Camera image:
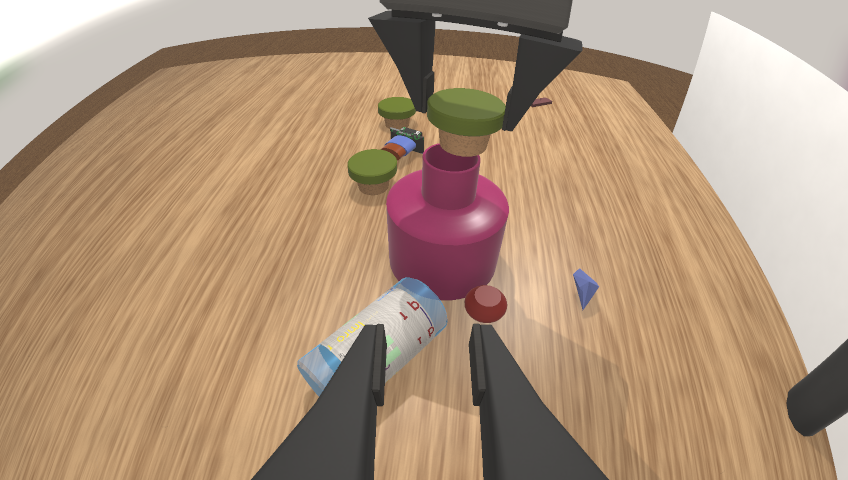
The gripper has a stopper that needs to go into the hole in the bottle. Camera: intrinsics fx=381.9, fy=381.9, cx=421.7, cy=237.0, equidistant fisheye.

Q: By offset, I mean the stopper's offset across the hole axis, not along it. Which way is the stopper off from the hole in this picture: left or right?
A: right
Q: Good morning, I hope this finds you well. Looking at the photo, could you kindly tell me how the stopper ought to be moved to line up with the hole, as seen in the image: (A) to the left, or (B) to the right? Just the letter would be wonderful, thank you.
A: A
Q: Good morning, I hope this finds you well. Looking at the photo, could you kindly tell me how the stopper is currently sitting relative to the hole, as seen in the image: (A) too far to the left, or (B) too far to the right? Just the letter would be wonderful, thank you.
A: B
